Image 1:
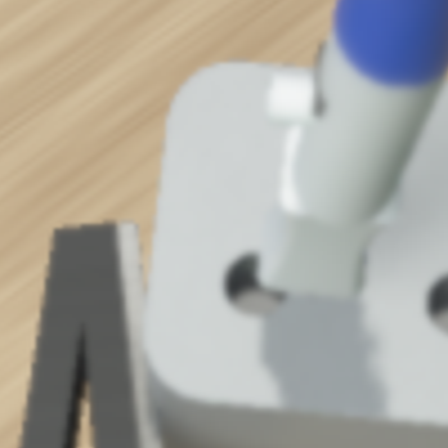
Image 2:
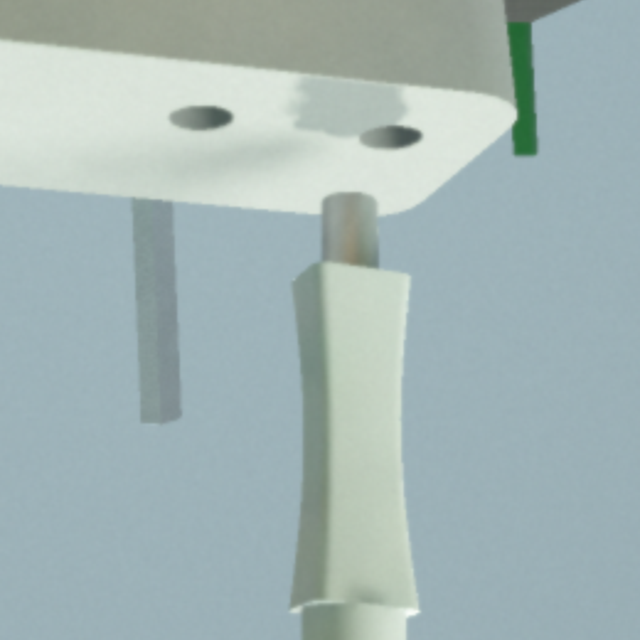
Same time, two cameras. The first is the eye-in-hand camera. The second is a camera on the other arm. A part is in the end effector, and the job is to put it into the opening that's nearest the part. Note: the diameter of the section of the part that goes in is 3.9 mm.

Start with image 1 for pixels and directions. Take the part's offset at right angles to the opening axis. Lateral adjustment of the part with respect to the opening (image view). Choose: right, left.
Left
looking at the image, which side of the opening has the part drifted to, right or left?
right
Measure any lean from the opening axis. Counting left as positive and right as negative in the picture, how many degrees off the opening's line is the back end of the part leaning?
-3°
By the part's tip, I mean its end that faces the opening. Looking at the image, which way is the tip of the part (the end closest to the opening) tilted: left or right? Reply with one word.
left
